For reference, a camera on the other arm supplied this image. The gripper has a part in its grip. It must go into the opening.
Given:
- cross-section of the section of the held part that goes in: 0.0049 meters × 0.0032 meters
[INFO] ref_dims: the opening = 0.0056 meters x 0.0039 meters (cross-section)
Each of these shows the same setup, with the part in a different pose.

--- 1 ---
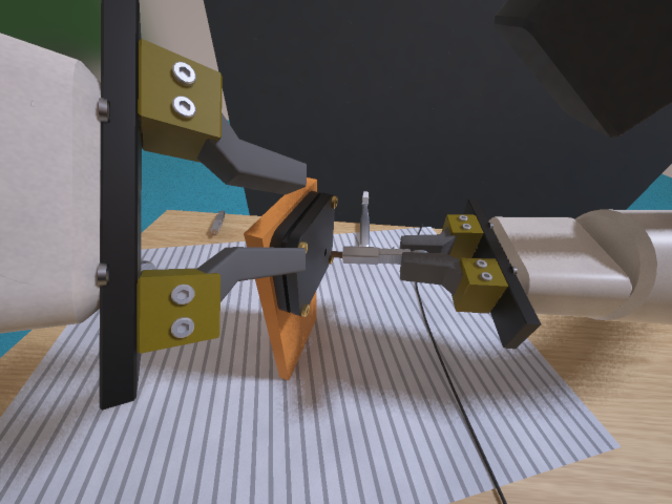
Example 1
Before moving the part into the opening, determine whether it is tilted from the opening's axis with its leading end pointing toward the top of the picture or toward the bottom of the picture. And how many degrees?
Down, 12°

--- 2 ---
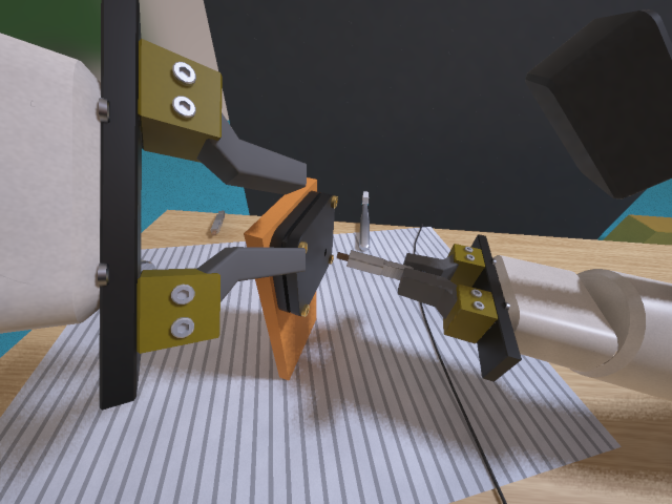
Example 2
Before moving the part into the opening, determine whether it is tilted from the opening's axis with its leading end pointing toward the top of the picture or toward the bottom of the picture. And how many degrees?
Up, 1°

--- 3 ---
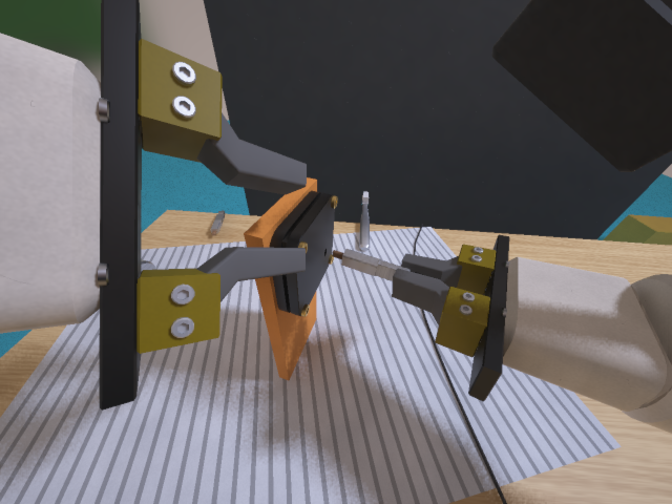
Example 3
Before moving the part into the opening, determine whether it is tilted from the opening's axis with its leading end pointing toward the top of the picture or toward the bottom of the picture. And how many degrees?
Up, 4°

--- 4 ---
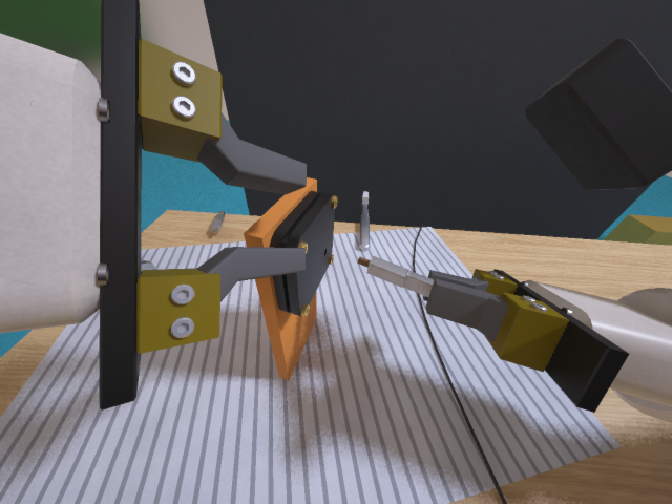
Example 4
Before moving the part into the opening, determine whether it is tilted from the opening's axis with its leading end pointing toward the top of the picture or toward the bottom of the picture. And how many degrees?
Up, 7°

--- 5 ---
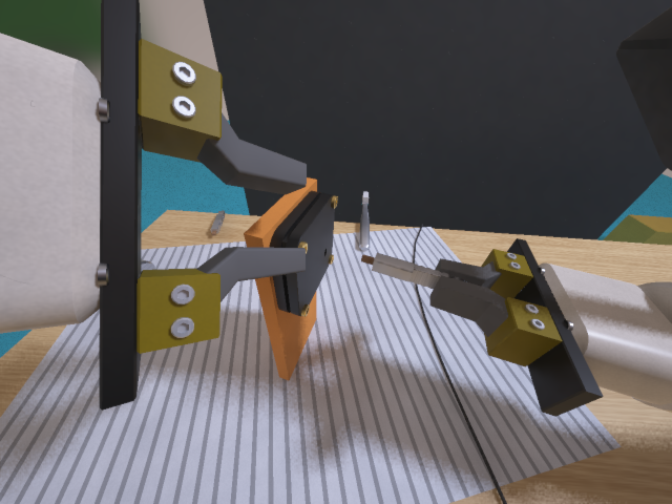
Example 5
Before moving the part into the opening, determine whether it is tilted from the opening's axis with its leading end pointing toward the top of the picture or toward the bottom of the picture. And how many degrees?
Up, 3°

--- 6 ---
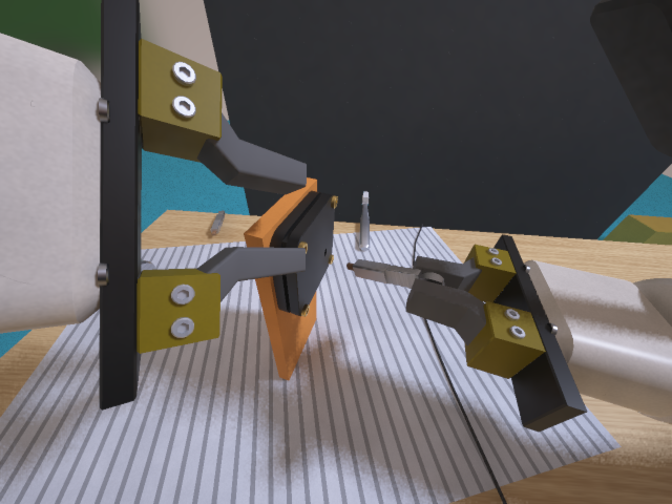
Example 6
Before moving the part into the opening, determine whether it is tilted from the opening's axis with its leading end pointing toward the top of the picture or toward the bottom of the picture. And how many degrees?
Down, 3°

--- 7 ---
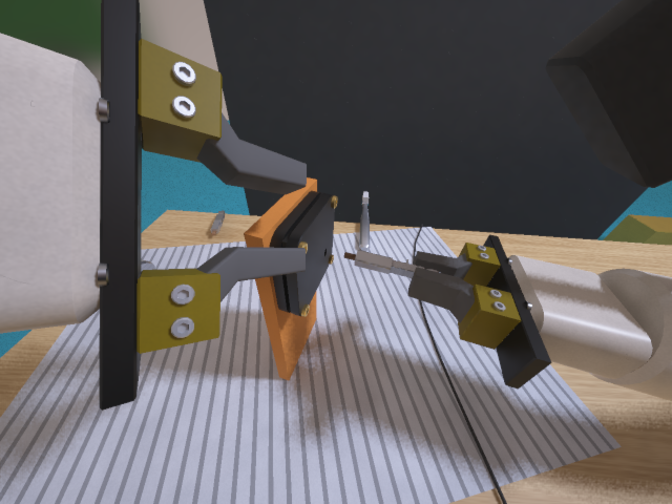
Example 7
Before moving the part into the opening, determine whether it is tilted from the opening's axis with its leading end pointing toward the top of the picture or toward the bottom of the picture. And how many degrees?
0°
